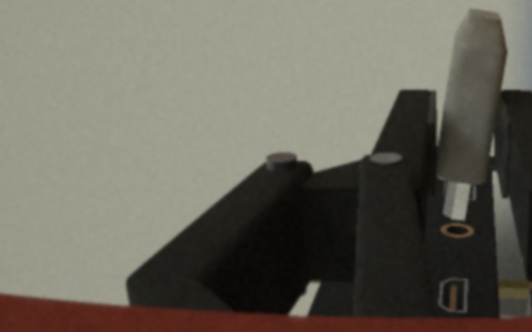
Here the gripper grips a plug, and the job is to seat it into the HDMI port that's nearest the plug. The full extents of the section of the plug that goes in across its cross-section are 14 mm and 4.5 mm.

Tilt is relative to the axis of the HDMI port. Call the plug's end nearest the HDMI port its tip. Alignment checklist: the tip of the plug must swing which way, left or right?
right
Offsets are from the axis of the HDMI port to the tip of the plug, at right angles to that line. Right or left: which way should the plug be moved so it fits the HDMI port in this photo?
right
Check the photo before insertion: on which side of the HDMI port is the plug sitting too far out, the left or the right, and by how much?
The left, 1.3 mm
